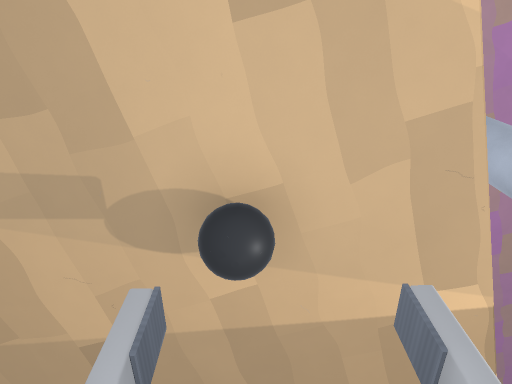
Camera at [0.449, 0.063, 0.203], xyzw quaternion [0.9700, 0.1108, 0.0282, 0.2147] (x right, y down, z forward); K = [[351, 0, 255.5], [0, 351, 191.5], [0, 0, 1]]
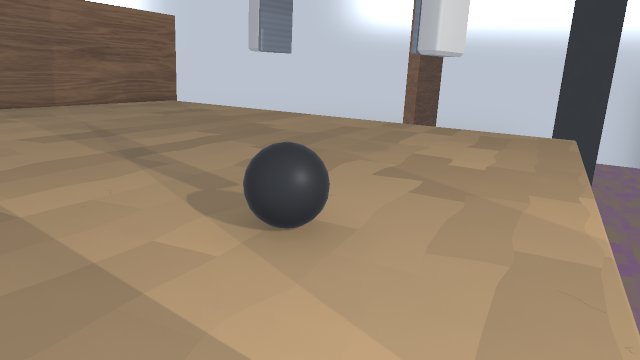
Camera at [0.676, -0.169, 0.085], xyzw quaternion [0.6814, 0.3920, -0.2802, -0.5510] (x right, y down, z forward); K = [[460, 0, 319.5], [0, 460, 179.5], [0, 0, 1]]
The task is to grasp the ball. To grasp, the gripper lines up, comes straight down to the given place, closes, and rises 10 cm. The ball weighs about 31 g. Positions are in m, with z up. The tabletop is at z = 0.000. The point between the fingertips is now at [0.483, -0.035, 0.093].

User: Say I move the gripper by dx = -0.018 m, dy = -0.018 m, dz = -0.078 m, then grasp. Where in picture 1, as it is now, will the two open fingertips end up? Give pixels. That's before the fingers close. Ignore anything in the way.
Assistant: [160, 235] and [313, 233]

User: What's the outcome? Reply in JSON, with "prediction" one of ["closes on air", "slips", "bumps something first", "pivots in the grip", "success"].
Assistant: {"prediction": "success"}
